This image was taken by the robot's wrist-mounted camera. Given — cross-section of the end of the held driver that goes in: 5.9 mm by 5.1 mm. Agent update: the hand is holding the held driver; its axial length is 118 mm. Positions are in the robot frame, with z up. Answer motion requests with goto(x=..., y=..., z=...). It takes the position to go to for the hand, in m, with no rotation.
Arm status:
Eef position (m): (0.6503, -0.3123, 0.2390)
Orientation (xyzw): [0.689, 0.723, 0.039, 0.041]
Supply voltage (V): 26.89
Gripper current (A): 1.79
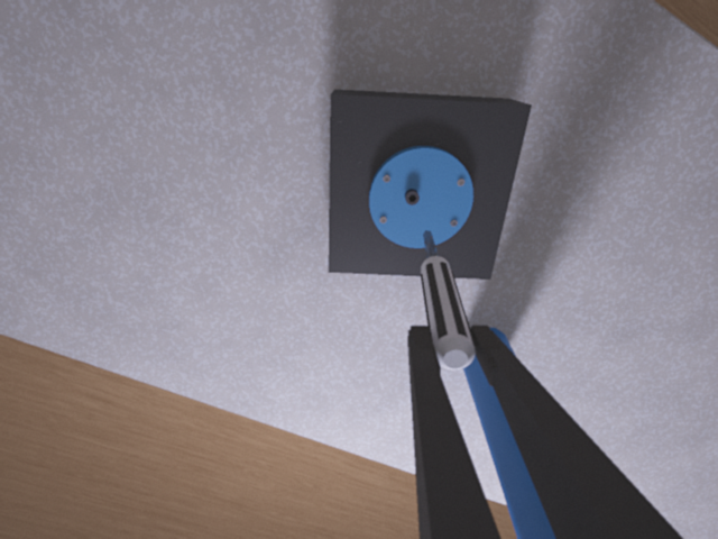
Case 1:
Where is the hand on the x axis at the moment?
0.6503 m

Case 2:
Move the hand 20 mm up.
goto(x=0.6503, y=-0.3123, z=0.2590)
